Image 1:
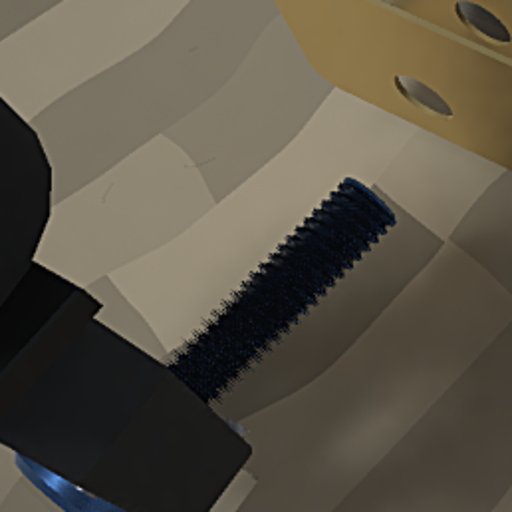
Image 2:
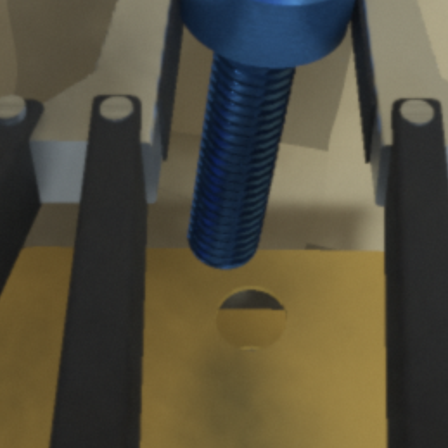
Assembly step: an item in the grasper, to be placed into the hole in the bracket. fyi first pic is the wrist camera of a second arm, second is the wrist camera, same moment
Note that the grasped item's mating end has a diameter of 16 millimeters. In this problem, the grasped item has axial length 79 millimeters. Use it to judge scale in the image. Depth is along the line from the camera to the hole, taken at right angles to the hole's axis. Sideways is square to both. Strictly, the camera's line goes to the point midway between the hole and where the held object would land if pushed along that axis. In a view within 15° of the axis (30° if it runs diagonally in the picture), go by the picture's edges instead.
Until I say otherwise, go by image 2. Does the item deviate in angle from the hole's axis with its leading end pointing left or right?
left
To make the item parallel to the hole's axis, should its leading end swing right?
yes
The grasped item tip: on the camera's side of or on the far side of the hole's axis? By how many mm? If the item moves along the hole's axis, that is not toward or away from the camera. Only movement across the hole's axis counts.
0 mm
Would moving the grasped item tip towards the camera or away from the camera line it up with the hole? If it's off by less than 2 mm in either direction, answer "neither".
neither
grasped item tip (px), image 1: (372, 199)
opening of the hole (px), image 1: (423, 98)
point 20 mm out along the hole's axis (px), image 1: (371, 163)
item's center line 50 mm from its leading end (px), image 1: (194, 380)
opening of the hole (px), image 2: (251, 317)
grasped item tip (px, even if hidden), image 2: (223, 240)
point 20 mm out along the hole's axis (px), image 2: (250, 262)
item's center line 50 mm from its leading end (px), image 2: (253, 69)
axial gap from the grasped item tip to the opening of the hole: 27 mm
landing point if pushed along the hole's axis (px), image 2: (225, 315)
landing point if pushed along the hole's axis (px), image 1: (443, 108)
